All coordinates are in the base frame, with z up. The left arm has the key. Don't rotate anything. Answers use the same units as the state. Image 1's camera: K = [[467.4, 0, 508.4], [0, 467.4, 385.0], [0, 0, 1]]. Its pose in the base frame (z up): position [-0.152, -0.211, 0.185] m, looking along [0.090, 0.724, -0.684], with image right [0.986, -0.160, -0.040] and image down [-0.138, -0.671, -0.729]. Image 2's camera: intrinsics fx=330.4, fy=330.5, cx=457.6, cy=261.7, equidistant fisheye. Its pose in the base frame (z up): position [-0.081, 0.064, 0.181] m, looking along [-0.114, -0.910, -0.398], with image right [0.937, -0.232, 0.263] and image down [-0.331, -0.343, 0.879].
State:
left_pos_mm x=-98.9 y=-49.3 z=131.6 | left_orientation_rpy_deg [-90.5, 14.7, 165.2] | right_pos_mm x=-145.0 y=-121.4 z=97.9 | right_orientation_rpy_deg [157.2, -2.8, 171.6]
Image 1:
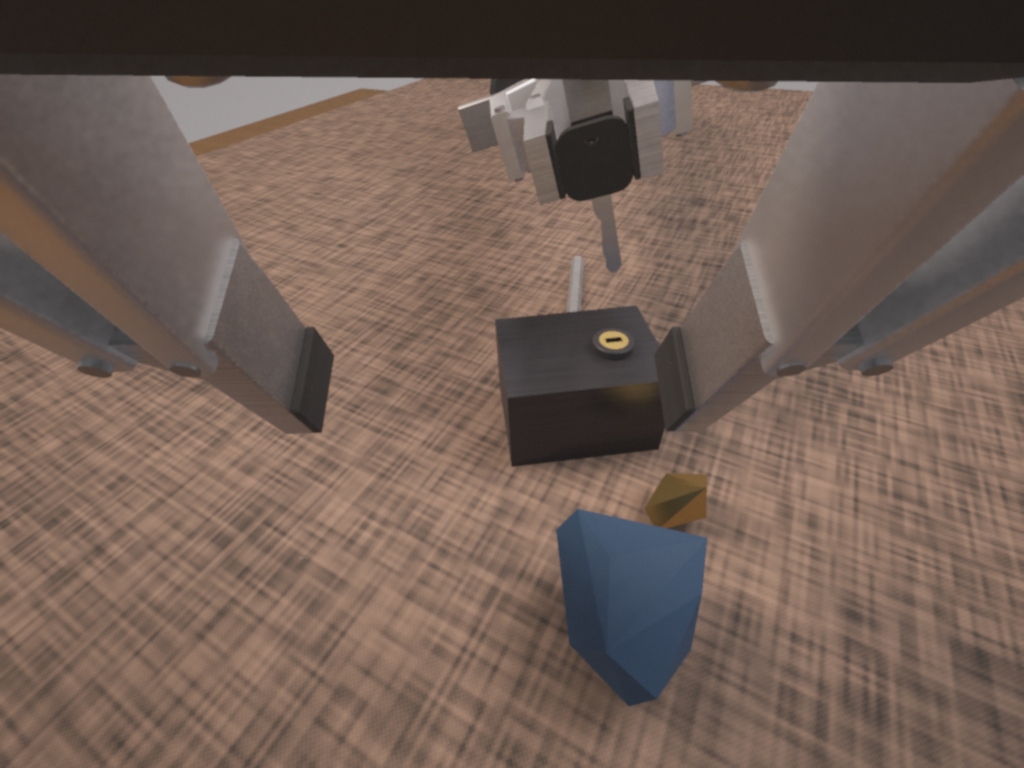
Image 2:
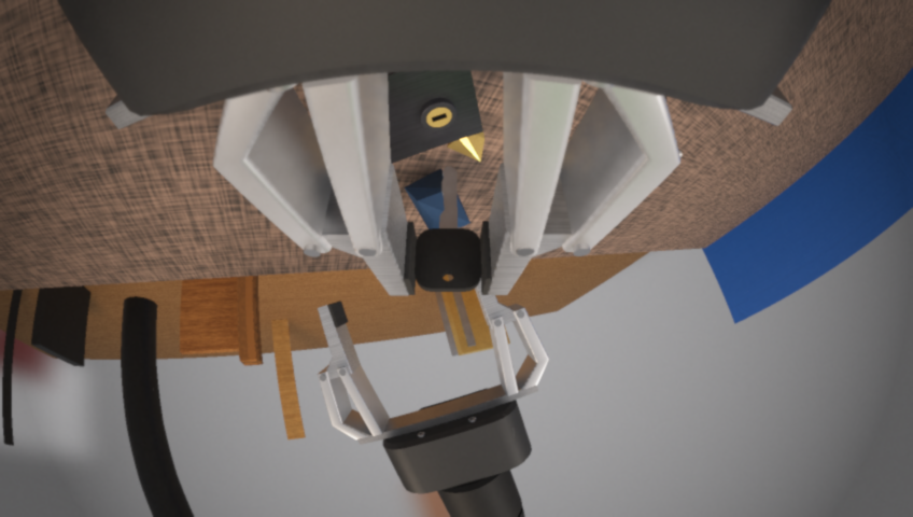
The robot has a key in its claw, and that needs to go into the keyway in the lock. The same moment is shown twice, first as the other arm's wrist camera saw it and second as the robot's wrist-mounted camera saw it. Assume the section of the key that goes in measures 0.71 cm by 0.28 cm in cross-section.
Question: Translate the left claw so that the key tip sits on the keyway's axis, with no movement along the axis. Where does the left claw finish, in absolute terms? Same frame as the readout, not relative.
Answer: x=-95.1 y=-50.4 z=131.6
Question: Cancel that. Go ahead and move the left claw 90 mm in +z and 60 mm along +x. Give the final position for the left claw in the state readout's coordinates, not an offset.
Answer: x=-38.9 y=-49.3 z=221.6
